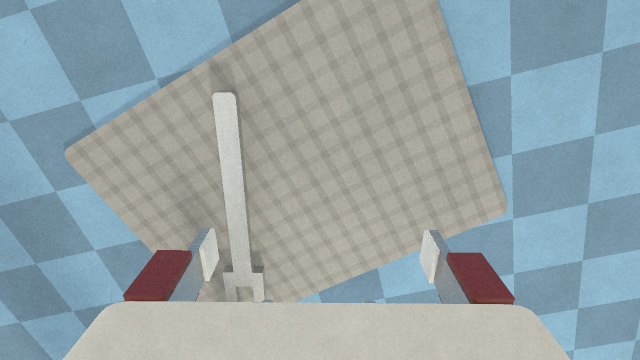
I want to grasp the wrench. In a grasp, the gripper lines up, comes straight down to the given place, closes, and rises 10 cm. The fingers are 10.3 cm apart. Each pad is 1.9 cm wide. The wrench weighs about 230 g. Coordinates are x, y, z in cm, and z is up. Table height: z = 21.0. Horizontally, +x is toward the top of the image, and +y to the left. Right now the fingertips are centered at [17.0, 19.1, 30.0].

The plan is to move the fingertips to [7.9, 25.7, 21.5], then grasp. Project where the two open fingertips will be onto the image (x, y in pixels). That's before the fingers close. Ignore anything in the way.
[184, 272] and [303, 273]

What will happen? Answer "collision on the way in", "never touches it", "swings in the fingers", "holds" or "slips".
holds

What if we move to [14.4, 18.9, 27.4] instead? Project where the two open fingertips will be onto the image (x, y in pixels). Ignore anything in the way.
[238, 253] and [406, 255]

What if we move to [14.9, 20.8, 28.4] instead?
[200, 256] and [379, 258]

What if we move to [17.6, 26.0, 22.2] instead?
[152, 172] and [296, 173]

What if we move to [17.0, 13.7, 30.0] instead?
[324, 243] and [528, 245]
